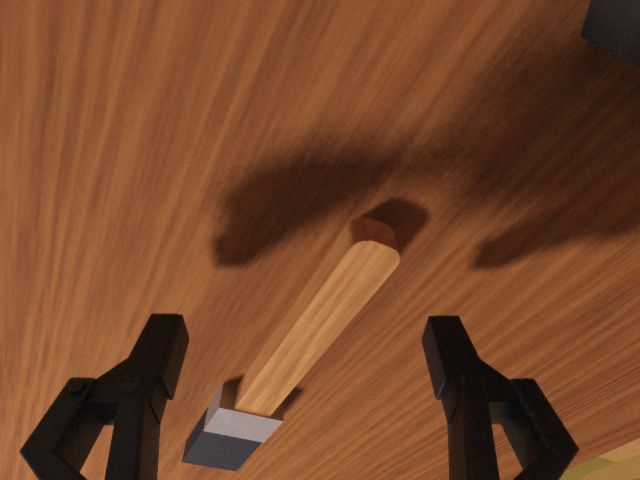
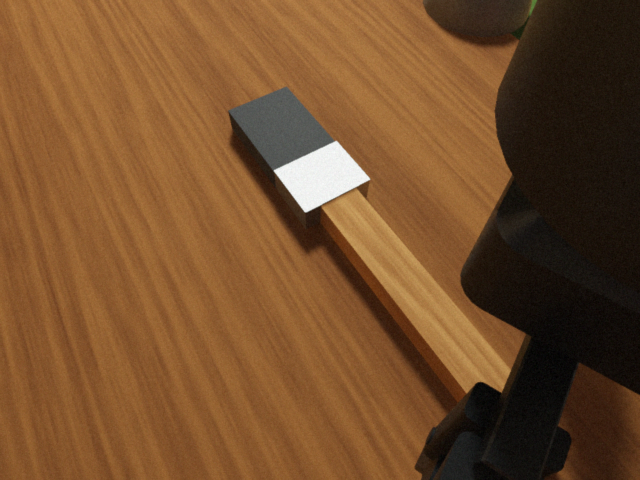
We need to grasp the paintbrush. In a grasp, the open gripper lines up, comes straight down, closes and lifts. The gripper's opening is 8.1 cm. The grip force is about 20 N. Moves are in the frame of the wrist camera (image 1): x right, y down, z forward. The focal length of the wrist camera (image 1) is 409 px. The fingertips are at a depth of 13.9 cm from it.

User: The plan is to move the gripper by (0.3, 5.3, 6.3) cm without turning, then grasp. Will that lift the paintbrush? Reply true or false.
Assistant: false

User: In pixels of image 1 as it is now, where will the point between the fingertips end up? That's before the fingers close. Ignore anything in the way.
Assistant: (316, 407)

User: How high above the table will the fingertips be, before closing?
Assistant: 0.8 cm

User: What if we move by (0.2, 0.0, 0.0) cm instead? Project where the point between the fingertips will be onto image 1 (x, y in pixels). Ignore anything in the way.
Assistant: (312, 327)
